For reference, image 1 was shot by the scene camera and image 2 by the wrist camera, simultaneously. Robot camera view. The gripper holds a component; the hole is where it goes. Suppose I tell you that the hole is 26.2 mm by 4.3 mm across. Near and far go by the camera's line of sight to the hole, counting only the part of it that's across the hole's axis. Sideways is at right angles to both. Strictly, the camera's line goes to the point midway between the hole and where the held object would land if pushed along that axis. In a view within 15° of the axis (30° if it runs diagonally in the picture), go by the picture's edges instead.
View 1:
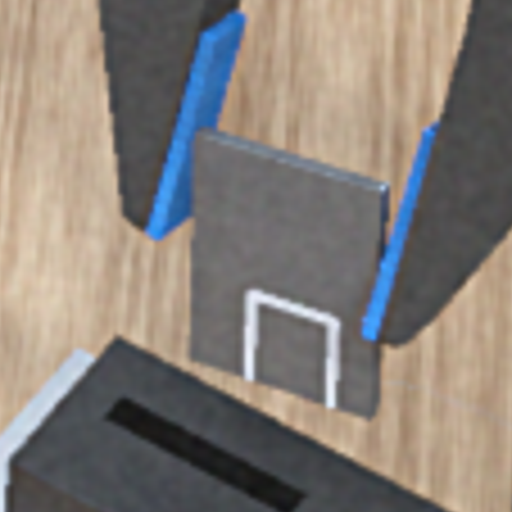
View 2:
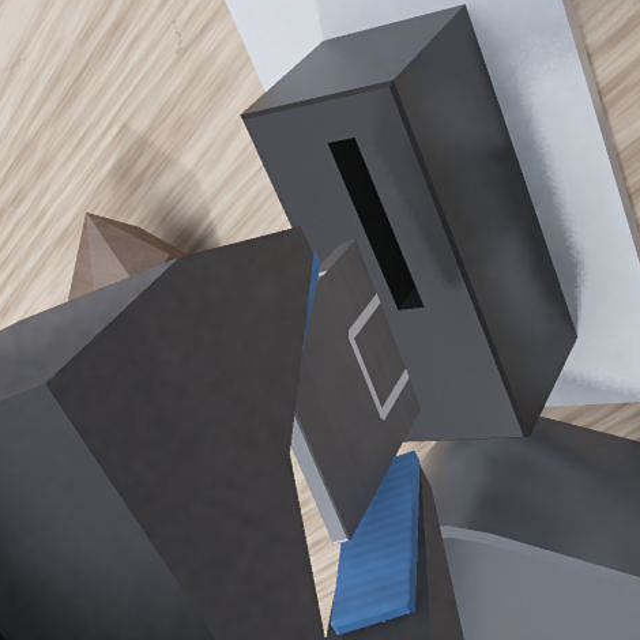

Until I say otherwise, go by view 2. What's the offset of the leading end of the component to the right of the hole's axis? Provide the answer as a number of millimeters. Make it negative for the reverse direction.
8
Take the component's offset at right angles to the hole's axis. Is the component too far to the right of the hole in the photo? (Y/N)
Y
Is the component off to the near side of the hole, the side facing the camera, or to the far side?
far
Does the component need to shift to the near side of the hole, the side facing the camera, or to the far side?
near
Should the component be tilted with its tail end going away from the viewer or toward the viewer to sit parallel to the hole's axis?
Away
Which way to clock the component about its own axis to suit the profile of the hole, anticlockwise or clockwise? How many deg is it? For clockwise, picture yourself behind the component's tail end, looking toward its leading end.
Clockwise, 3 deg
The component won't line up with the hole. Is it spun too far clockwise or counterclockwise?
It's spun 3° too far counterclockwise.
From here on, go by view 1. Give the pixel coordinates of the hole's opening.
(204, 455)
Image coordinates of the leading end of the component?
(282, 386)
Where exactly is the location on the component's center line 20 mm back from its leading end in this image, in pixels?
(288, 245)
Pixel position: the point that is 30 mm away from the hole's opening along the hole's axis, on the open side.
(219, 293)
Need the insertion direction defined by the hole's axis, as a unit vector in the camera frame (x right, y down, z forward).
[0.02, 0.65, 0.76]
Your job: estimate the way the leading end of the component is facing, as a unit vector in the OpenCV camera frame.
[0.03, 0.83, 0.55]
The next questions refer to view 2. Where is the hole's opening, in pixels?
(377, 227)
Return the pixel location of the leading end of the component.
(382, 327)
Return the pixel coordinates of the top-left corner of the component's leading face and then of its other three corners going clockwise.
(341, 242), (356, 238), (421, 407), (407, 411)
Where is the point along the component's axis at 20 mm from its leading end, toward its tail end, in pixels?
(334, 395)
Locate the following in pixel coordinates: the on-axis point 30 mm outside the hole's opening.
(274, 357)
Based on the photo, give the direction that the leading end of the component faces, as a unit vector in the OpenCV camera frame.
[0.25, -0.42, 0.87]
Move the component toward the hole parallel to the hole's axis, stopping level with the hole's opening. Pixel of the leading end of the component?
(422, 269)
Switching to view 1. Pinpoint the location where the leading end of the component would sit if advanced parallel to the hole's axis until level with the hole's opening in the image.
(275, 460)
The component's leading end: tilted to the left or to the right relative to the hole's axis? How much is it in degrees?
Right, 3 deg
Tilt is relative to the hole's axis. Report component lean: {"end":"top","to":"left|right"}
{"end":"top","to":"left"}
